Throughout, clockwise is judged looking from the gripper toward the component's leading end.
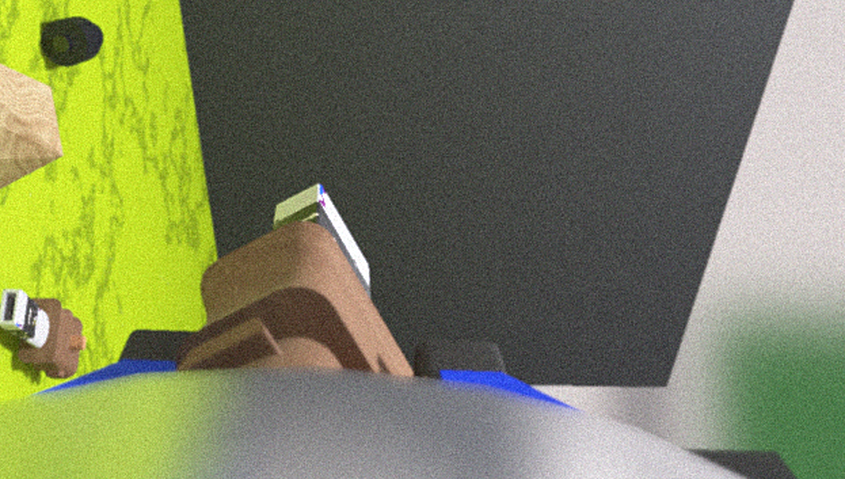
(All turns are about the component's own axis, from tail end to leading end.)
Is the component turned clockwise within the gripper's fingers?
No
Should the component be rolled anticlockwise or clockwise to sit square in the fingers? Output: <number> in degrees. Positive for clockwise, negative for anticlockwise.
+31
